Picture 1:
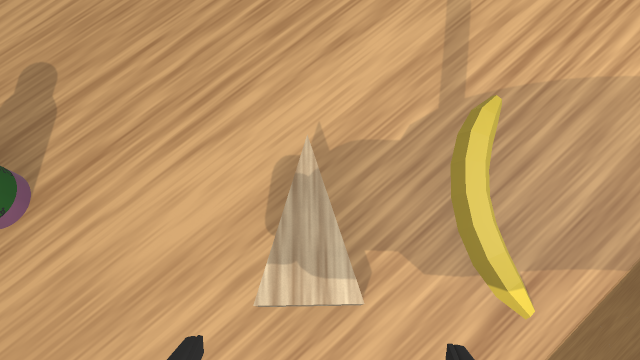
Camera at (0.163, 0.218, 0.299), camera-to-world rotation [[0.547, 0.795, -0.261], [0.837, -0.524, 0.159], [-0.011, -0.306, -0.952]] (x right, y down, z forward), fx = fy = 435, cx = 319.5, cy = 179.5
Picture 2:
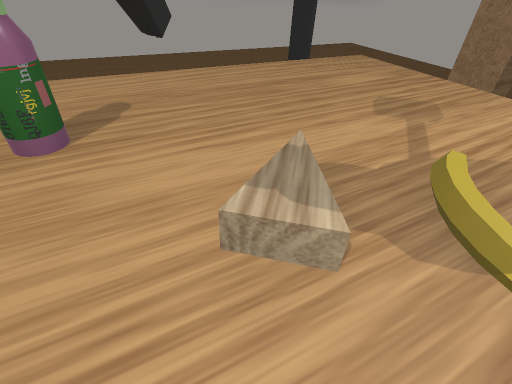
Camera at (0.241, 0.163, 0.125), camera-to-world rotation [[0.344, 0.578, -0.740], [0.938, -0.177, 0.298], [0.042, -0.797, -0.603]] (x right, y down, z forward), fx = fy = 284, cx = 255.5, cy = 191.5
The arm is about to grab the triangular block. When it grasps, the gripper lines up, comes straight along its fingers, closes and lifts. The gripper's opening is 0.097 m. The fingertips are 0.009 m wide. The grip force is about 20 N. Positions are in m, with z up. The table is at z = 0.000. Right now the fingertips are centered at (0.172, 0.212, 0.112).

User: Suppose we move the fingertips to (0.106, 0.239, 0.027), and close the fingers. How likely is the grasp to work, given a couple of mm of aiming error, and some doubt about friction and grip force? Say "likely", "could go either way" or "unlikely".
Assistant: likely

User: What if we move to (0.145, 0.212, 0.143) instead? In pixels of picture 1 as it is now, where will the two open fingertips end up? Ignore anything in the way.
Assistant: (144, 280) and (421, 288)

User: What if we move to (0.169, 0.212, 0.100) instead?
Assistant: (208, 336) and (434, 344)
